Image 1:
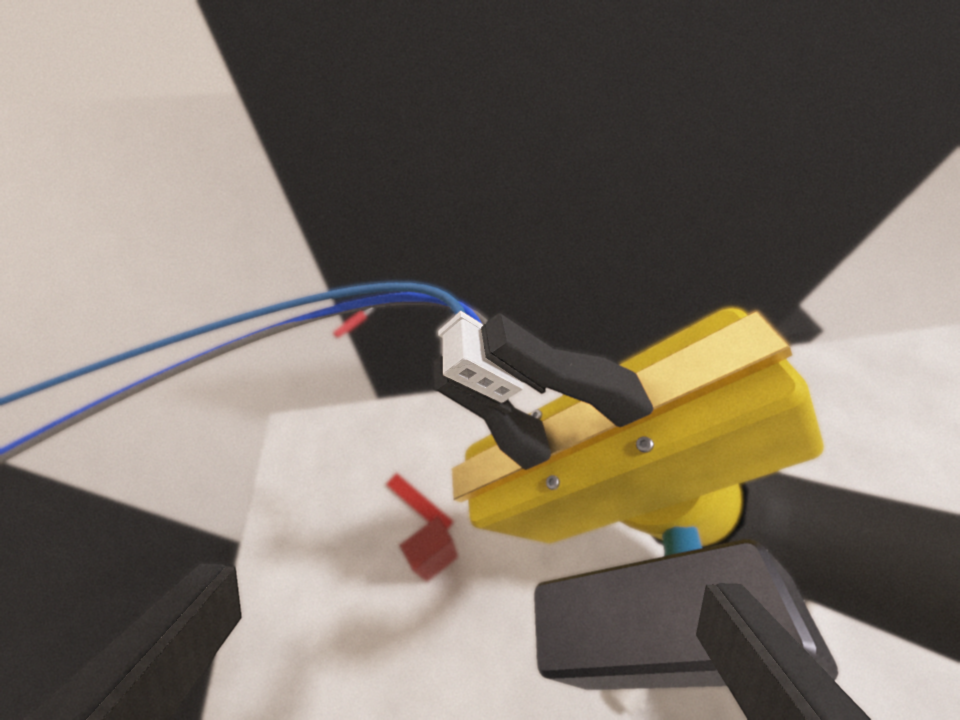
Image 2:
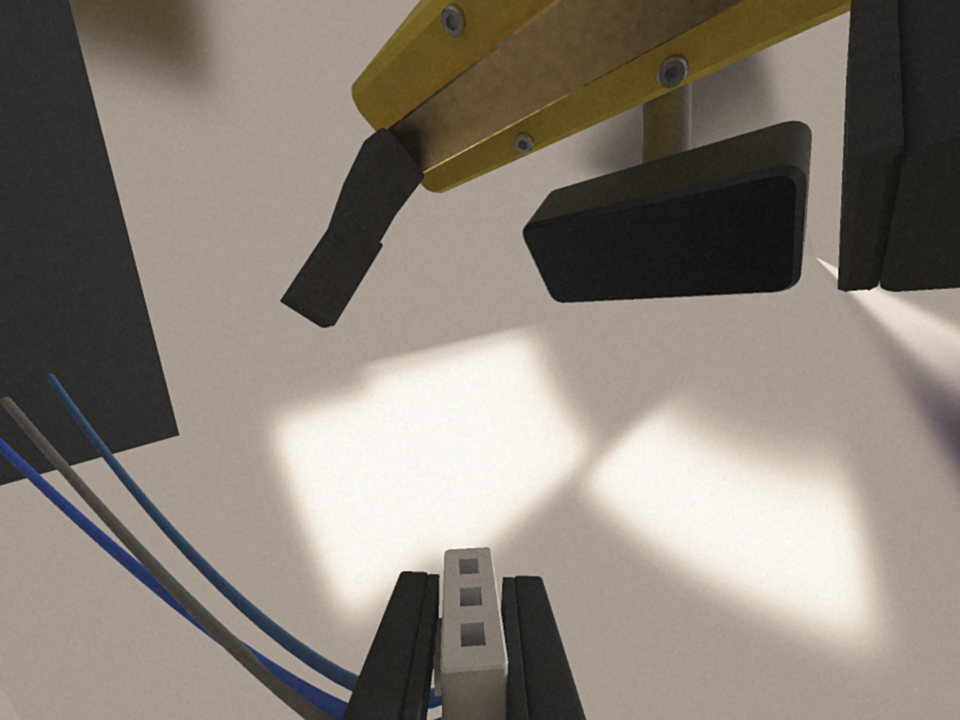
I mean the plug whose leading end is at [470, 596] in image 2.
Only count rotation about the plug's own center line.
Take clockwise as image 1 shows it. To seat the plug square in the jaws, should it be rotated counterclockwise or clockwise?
clockwise
